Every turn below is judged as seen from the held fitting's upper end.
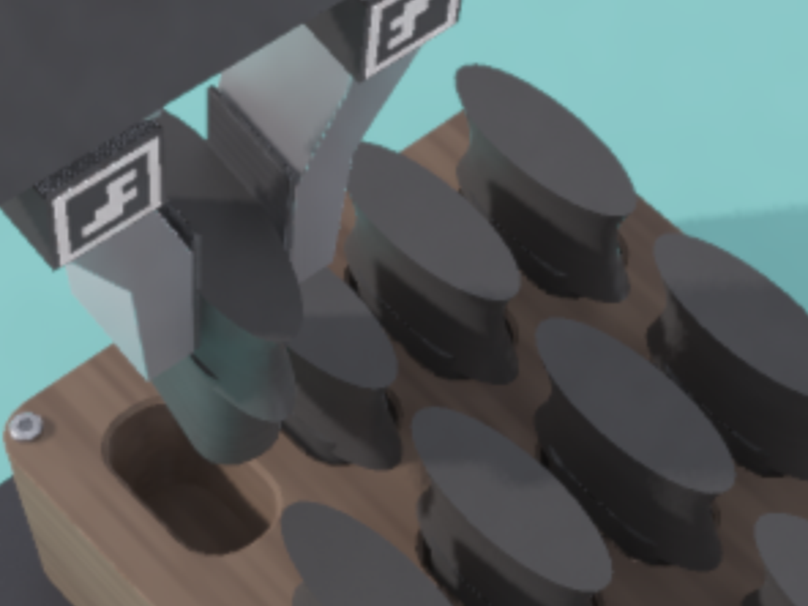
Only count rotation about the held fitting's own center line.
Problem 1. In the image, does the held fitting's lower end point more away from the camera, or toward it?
away
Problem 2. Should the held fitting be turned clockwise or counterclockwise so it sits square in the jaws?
counterclockwise
